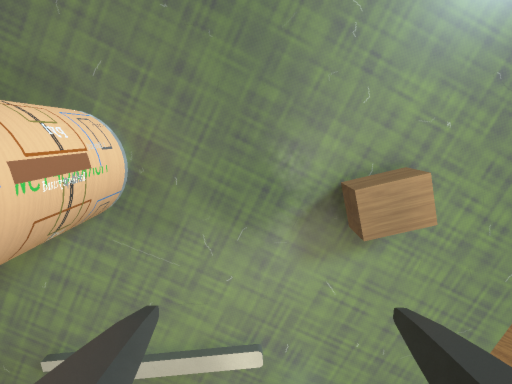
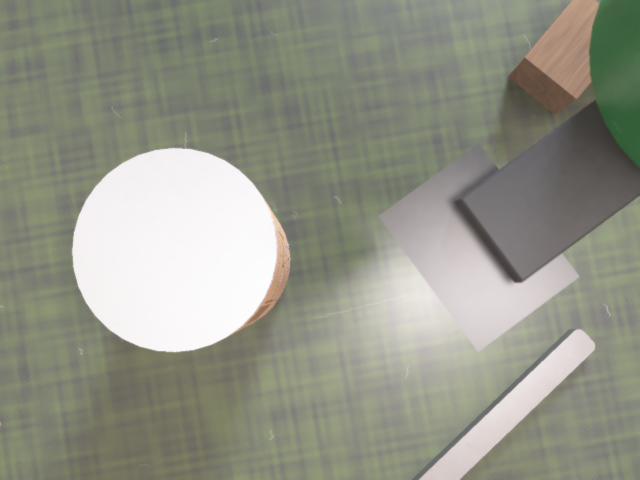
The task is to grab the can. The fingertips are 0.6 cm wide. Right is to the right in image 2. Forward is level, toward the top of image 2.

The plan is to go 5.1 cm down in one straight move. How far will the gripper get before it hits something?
All the way
